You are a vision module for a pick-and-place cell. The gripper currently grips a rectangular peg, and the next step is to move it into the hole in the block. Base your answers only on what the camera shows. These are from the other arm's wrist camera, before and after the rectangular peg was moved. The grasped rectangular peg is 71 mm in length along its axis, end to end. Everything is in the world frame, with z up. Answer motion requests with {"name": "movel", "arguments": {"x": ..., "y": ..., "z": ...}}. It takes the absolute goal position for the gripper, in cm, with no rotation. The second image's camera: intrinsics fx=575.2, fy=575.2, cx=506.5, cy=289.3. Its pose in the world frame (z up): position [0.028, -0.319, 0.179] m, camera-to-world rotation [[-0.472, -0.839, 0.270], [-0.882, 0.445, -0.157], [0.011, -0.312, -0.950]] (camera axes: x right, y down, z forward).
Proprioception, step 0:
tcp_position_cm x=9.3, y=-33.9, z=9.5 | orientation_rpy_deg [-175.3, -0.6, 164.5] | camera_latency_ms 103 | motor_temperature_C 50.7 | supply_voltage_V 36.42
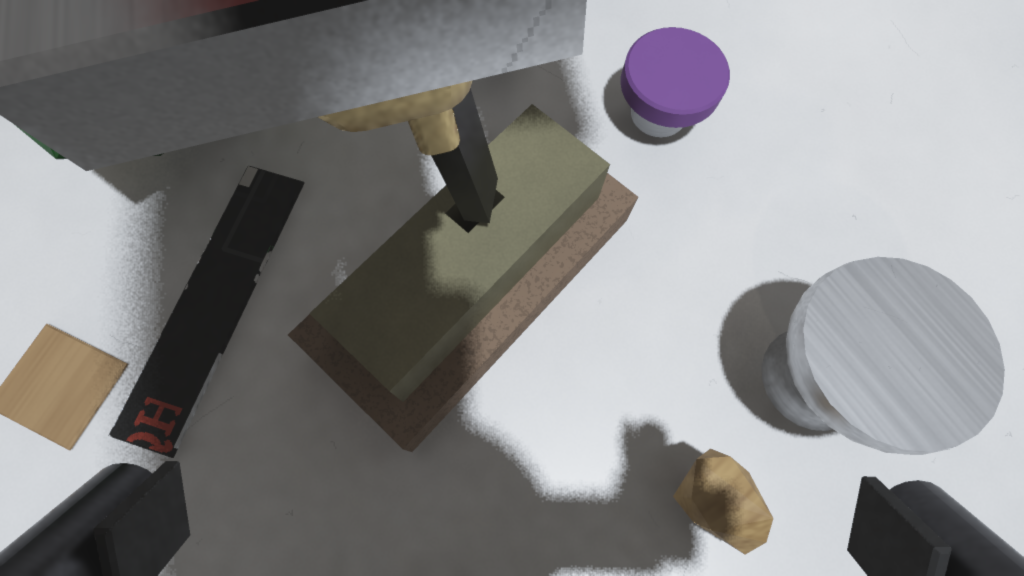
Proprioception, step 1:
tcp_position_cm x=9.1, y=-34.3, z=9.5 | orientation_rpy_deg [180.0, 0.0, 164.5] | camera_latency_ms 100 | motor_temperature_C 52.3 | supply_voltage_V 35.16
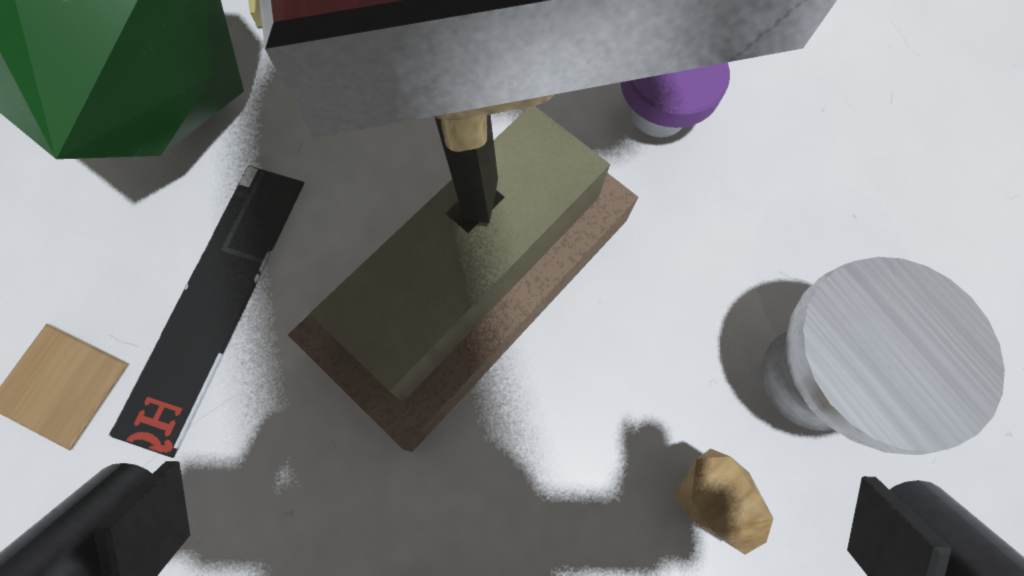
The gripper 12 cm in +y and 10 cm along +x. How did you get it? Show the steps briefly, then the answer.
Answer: Now at x=9.1, y=-34.3, z=9.5
Move by x=10.0, y=12.0, z=0.0
x: 9.1 + 10.0 = 19.1
y: -34.3 + 12.0 = -22.3
z: 9.5 + 0.0 = 9.5
Final answer: {"name": "movel", "arguments": {"x": 19.1, "y": -22.3, "z": 9.5}}
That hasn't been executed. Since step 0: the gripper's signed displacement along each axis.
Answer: x=-0.2, y=-0.4, z=0.0
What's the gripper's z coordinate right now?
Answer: 9.5 cm
